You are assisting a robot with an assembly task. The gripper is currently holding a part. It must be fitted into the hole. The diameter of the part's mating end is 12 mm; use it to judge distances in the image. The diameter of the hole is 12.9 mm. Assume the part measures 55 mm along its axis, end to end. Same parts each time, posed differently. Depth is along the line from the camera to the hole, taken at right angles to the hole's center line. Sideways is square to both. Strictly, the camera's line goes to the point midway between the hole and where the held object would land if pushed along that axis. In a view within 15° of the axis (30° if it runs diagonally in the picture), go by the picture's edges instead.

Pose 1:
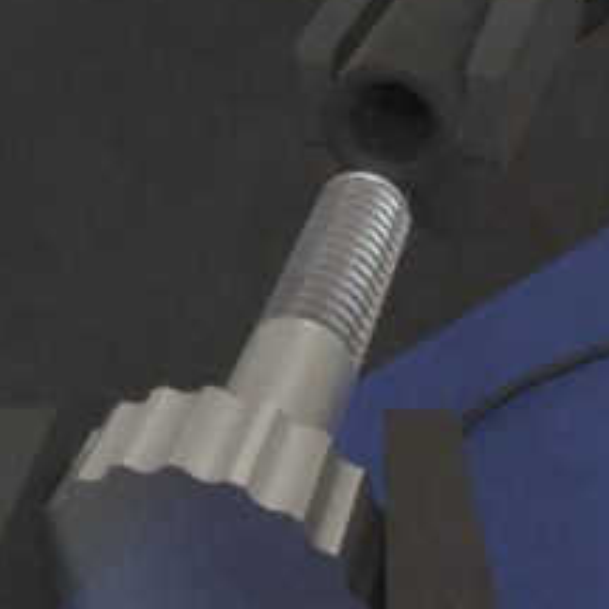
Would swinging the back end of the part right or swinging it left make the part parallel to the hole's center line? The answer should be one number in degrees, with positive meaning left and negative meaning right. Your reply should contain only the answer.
3
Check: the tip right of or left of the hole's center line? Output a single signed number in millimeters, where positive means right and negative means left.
2.6
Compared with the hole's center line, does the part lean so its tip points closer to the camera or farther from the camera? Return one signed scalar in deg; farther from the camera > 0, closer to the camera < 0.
-4
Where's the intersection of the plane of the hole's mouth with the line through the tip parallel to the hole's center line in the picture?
(407, 130)
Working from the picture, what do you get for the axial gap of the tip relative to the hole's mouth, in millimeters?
23.1 mm

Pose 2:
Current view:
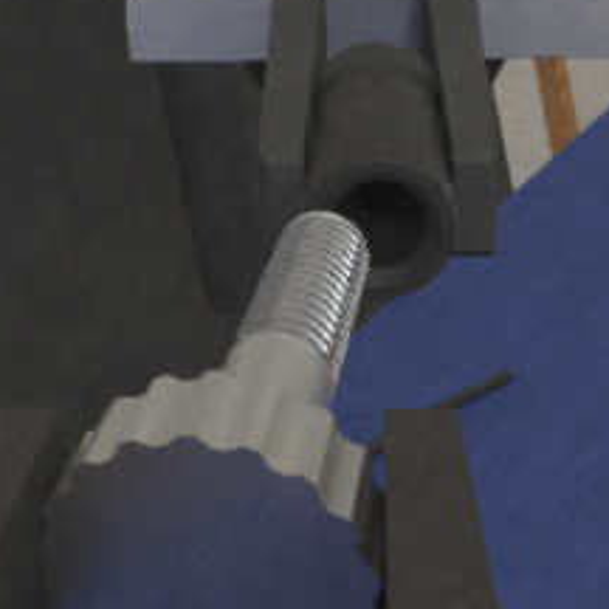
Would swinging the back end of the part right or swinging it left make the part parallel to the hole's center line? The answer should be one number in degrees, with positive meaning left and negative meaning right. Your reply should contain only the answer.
-8
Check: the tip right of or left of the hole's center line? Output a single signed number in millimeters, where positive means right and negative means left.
-7.0
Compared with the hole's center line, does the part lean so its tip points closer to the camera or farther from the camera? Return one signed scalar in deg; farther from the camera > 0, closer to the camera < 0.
0
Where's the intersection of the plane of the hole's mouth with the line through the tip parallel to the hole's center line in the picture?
(325, 230)
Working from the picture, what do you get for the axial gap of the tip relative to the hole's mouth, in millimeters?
5.6 mm

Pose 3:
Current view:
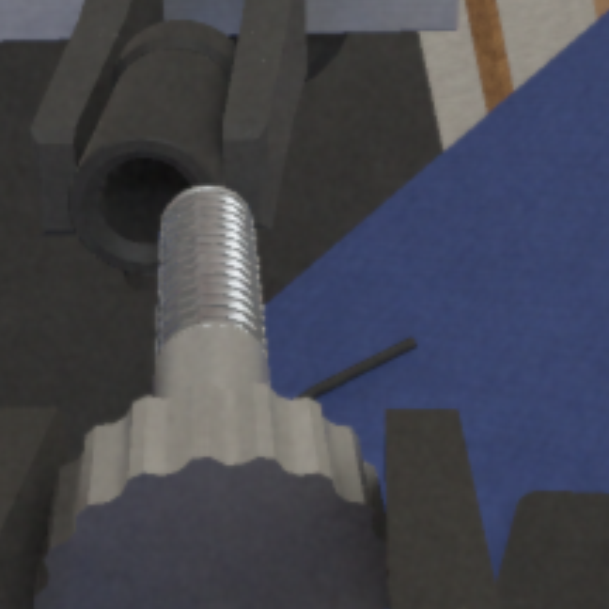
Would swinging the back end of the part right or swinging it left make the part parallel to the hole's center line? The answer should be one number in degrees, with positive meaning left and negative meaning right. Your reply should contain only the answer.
7
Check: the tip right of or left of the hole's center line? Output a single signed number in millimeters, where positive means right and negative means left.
8.4
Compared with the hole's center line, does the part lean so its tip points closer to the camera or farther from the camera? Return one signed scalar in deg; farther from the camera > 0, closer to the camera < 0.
-2
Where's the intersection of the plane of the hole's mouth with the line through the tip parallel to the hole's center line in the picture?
(212, 196)
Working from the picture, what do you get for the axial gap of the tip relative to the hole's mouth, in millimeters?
7.5 mm

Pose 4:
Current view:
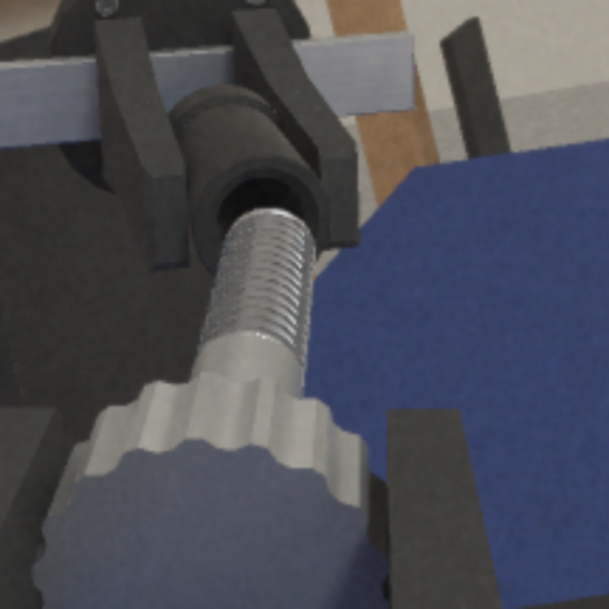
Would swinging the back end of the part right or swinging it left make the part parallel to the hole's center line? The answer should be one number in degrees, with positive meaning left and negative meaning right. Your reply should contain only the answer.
-18
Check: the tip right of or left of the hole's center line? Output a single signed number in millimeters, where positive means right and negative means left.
-0.8
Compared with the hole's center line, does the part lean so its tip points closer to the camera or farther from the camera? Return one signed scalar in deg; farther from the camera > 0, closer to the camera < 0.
-1
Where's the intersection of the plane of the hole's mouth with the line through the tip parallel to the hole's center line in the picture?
(246, 205)
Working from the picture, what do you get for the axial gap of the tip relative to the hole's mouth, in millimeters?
18.5 mm

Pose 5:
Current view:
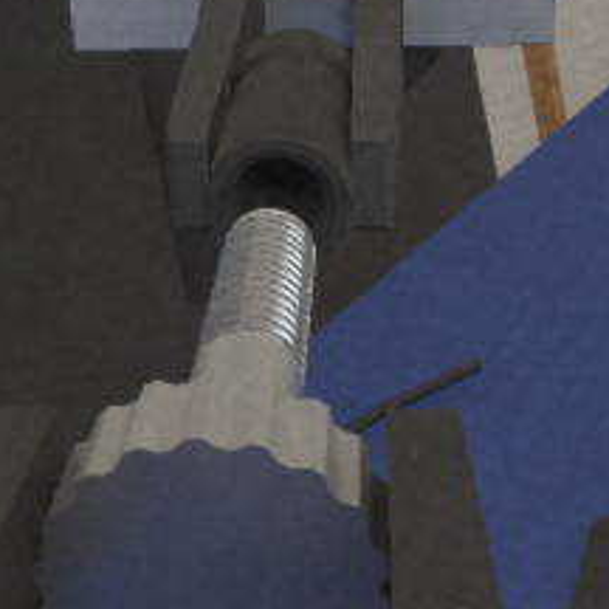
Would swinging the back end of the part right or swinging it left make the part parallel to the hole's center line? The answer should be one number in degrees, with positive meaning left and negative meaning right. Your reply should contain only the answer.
0
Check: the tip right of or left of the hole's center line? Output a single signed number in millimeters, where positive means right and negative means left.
0.0
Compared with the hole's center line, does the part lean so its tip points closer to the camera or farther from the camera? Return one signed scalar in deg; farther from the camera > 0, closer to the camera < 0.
0
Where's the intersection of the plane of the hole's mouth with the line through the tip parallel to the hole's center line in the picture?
(277, 206)
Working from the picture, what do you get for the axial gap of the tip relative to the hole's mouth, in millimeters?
11.8 mm

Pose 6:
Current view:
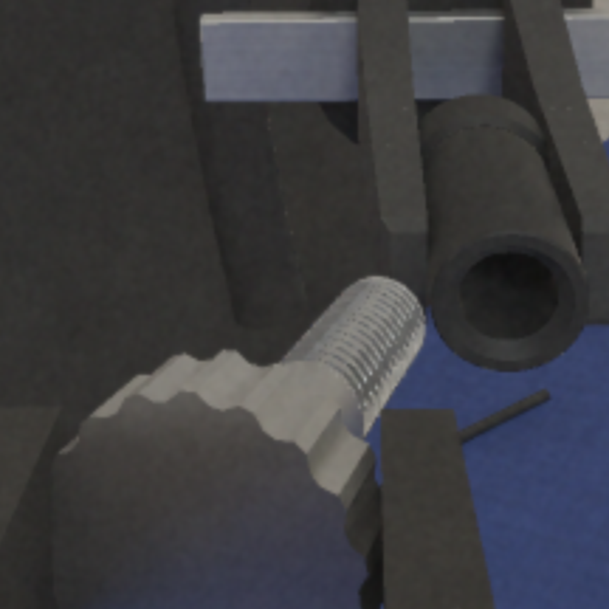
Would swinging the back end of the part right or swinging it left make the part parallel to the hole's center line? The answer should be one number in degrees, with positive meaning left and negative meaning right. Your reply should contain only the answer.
-15
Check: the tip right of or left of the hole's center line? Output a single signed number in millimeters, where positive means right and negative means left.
-16.4
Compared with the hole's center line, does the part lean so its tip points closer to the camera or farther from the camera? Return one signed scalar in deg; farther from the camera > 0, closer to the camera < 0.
13
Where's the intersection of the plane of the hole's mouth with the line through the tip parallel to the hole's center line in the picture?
(381, 308)
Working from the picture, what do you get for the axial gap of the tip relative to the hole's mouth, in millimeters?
2.9 mm

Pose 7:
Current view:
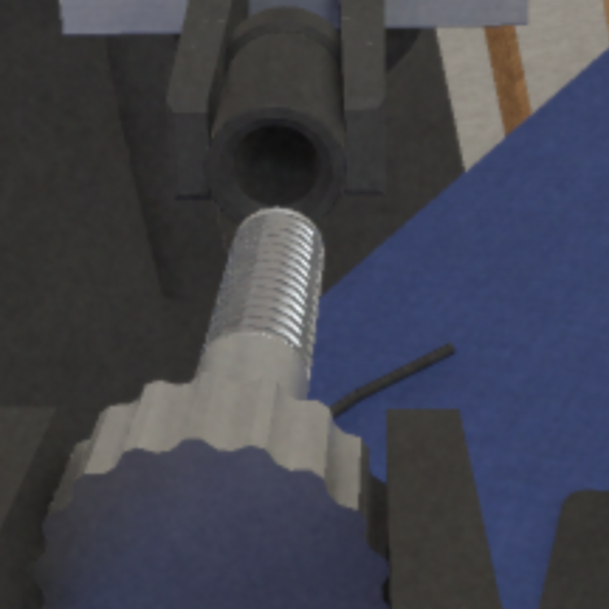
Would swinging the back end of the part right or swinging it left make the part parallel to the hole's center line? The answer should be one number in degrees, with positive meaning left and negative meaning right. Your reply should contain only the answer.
-3
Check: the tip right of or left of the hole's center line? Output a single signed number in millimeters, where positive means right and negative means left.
1.4
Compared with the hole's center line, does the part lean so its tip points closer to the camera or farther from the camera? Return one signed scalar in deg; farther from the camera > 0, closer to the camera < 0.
0
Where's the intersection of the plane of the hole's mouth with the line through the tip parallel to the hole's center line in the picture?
(284, 180)
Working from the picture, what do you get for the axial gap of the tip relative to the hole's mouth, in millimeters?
19.8 mm

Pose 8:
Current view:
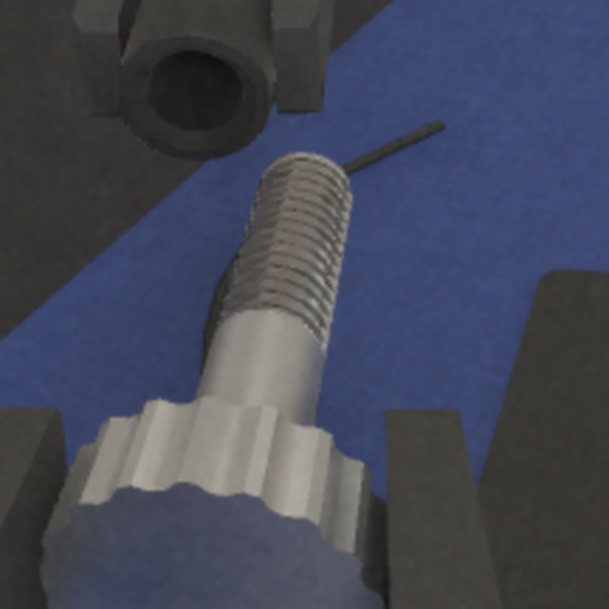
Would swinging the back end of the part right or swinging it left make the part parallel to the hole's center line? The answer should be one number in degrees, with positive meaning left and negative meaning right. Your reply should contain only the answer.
-7
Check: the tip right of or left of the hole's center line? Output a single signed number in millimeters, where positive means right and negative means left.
15.7
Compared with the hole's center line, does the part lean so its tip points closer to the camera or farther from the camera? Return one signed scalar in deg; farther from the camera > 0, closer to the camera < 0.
2
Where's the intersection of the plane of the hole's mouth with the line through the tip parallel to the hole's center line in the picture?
(309, 138)
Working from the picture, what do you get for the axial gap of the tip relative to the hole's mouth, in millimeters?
10.5 mm
